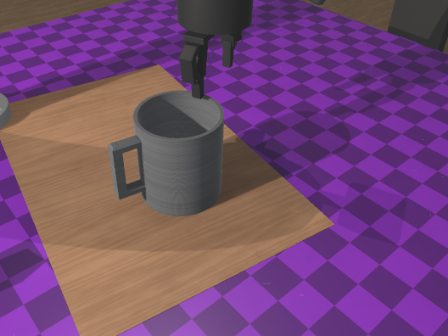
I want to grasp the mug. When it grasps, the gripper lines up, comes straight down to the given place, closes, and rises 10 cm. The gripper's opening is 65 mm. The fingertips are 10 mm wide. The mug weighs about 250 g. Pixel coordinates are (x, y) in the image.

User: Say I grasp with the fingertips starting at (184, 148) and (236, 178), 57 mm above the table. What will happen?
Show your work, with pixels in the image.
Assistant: Way in: clear.
The fingers overlap it by 37 mm from their tips.
Width at the pads: 5 mm
Once gripped, the pads press on it head-on.
Weight: about 250 g
Center of mass: (175, 159), 43 mm horizontally from the middle of where it's gripped
The pads can hold that.
Answer: It's held firmly, and lifts cleanly.
